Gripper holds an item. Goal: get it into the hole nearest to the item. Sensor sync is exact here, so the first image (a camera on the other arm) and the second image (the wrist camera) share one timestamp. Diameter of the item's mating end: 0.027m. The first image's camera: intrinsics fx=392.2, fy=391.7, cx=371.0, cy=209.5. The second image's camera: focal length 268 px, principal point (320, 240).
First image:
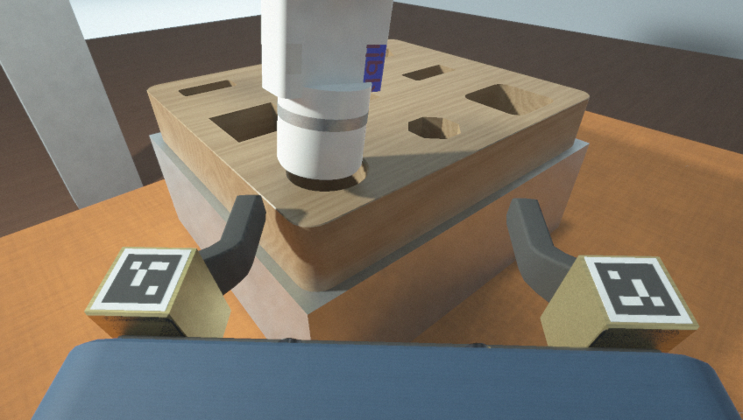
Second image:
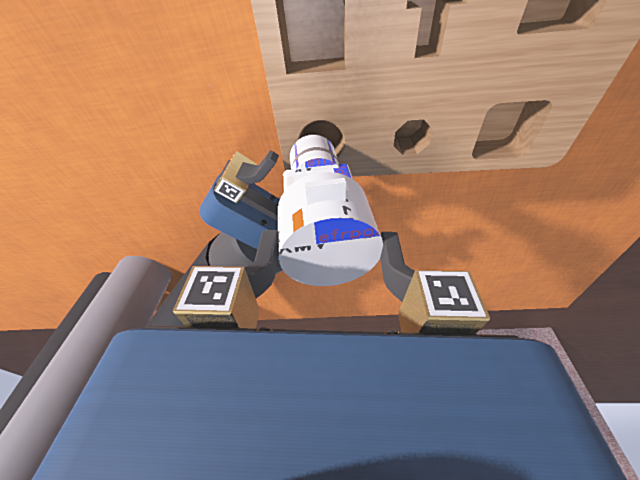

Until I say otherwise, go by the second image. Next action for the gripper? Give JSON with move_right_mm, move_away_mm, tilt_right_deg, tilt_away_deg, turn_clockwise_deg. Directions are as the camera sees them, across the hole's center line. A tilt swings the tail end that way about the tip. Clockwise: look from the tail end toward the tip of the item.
{"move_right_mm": 4.8, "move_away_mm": -4.8, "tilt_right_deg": -8, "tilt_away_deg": 1, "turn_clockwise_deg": 0}
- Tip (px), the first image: (320, 161)
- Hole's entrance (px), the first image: (328, 168)
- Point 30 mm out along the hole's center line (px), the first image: (322, 82)
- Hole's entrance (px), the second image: (321, 143)
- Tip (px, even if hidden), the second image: (312, 155)
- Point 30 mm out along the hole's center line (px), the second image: (319, 170)
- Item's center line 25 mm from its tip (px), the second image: (317, 179)
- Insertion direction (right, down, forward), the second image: [0.03, -0.73, 0.68]
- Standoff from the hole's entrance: 7 mm
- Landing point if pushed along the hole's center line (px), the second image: (313, 150)
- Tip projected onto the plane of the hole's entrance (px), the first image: (321, 178)
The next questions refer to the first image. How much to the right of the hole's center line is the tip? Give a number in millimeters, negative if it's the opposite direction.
-2
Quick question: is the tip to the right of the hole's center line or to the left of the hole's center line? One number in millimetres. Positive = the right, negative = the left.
-2
